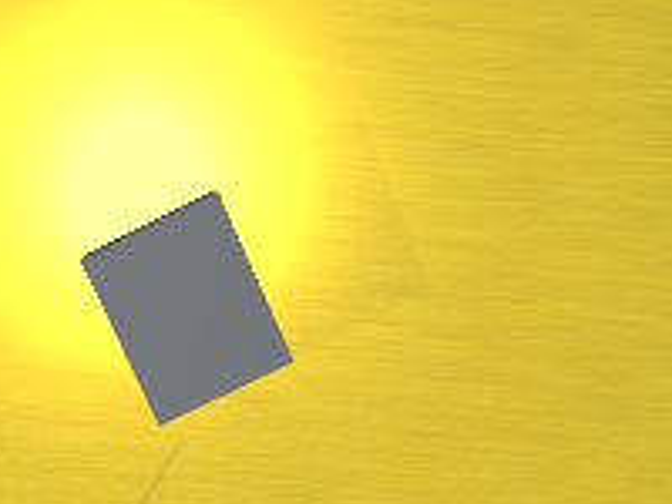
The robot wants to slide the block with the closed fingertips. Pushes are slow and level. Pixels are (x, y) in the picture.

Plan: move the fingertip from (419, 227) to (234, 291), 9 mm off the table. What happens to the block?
It slides along with almost no turn.

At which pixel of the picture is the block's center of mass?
(186, 308)

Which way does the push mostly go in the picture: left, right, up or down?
left
